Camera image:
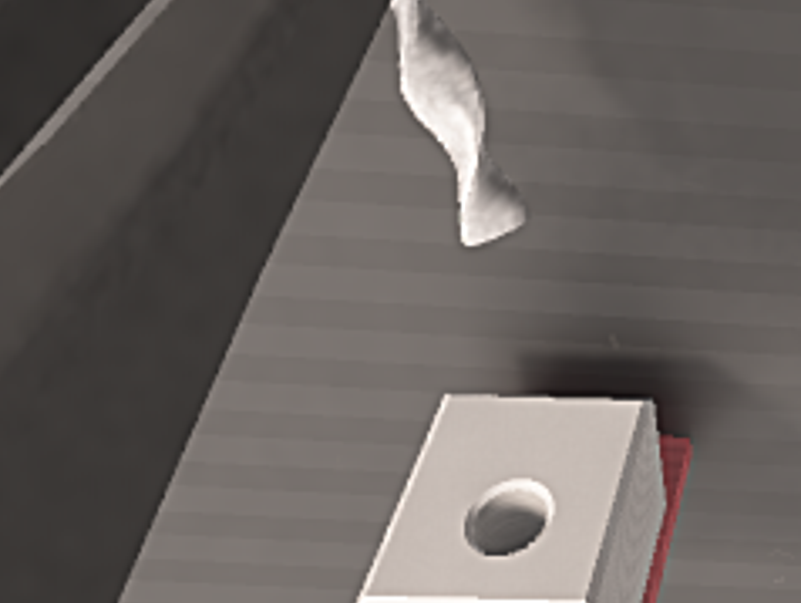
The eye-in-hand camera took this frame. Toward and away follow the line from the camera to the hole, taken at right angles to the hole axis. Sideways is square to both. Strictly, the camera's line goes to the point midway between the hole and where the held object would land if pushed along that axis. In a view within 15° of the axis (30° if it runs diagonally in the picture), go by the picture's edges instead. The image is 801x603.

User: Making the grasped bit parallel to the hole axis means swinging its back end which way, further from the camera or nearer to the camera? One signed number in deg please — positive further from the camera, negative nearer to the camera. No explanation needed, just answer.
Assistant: -18
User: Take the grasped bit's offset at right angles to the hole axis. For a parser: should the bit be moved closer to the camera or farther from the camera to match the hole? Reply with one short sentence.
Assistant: It should be moved closer to the camera.
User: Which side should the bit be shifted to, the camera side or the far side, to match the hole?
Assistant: The camera side, 2 mm.
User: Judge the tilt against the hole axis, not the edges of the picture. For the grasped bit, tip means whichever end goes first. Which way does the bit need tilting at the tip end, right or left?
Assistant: Left
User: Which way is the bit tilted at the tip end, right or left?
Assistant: Right
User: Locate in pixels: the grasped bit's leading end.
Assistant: x=498, y=229
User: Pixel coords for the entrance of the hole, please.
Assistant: x=509, y=517
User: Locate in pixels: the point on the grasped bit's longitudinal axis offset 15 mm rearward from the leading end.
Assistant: x=451, y=112
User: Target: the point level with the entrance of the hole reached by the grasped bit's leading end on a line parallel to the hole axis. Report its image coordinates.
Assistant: x=545, y=487
